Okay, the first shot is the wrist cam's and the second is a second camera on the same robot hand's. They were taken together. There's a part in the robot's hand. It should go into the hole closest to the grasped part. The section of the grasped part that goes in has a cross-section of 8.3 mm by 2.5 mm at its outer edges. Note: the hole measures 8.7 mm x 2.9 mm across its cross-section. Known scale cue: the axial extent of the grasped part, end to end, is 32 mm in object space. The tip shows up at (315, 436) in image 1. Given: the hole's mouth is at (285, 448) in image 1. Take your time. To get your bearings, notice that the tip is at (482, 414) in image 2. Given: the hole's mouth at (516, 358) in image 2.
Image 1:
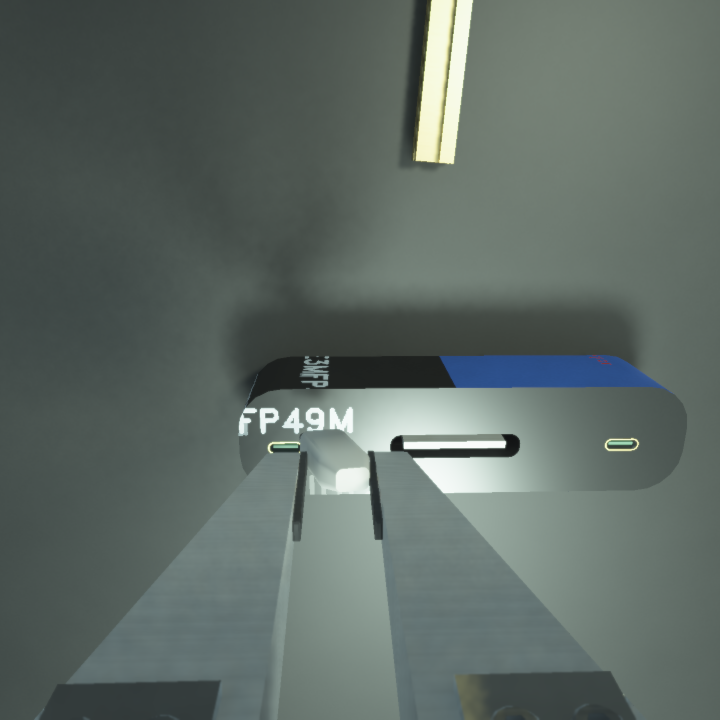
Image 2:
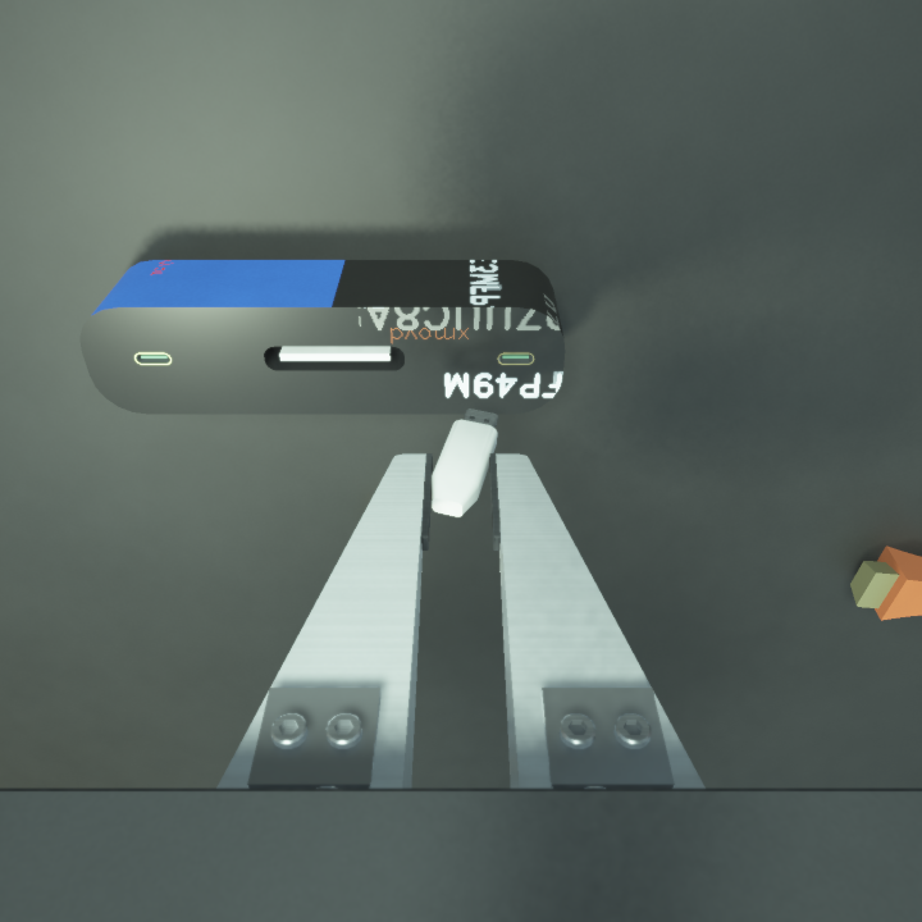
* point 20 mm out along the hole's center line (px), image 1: (278, 484)
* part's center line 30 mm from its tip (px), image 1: (350, 476)
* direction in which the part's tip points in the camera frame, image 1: [-0.30, -0.15, 0.94]
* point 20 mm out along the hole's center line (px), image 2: (520, 401)
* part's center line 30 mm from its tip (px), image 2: (449, 501)
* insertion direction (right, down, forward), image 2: [0.00, -0.60, 0.80]
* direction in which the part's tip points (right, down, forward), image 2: [0.26, -0.69, 0.68]
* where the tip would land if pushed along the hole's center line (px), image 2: (481, 388)
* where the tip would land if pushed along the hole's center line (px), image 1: (316, 417)

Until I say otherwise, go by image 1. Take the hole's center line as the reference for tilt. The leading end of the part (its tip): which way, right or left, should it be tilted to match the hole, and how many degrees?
Right, 13.9°

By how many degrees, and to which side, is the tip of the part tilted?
13.9° to the left

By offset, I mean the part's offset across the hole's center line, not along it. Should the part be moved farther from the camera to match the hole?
Yes

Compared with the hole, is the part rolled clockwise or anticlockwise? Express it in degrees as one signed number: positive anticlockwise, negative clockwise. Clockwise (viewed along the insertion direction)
-2.5

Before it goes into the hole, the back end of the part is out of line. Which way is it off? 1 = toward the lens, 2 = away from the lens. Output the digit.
1

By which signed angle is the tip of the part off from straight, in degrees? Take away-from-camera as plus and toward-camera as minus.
+10.4°

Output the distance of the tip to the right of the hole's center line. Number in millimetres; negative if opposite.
7.3

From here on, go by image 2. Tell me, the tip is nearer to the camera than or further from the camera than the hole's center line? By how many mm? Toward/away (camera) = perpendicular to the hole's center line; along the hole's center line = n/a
further, 8.0 mm
